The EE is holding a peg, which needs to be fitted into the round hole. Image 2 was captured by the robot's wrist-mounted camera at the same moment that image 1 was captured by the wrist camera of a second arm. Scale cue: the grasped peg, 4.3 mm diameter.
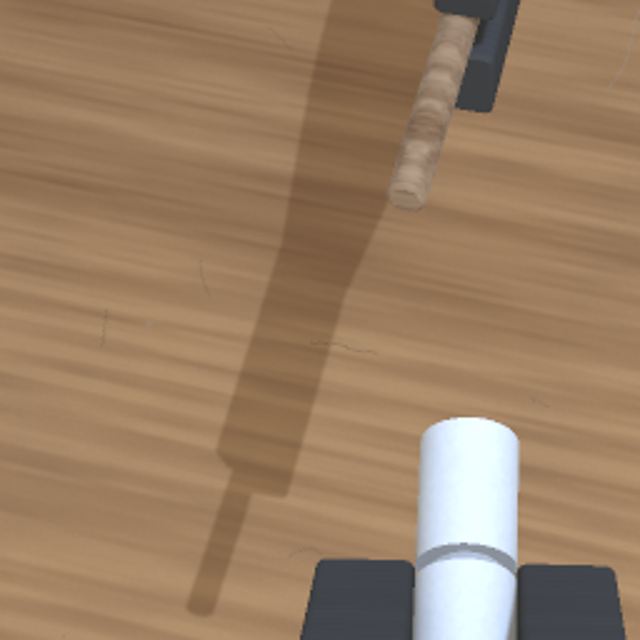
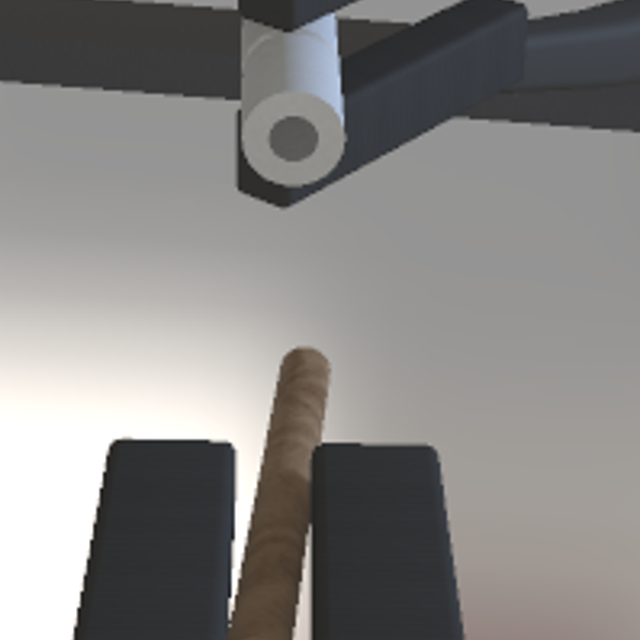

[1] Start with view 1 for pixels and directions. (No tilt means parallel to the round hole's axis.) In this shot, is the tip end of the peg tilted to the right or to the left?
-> It's tilted to the left.

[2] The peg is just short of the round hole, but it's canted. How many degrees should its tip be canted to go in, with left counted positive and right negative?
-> -10°

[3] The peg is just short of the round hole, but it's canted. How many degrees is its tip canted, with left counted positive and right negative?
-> +10°

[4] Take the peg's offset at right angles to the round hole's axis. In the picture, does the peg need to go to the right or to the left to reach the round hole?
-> It needs to go to the right.

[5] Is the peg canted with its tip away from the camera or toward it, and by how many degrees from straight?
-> Tip toward the camera, 5°

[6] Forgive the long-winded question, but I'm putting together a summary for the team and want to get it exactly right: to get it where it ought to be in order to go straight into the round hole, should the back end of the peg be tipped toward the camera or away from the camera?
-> Toward
